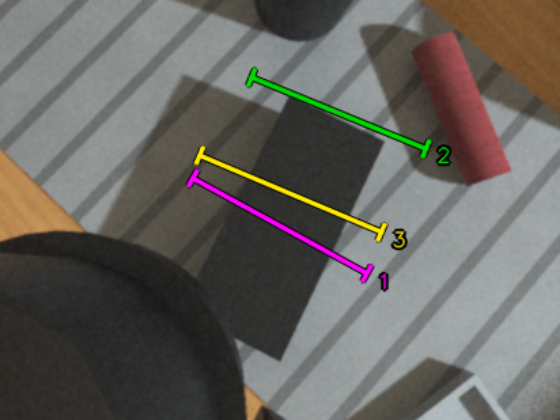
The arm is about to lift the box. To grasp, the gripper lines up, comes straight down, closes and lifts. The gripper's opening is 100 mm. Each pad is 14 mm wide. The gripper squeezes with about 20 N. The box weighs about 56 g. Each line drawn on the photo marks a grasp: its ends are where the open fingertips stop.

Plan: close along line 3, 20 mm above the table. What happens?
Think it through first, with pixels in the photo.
Open fingertips: (199, 155) and (381, 232)
Way in: clear.
The fingers overlap it by 17 mm from their tips.
Width at the pads: 52 mm
Once gripped, the pads press on it head-on.
Weight: about 56 g
Center of mass: (282, 226), 17 mm horizontally from the middle of where it's gripped
The pads can hold that.
Answer: It's held firmly, and lifts cleanly.
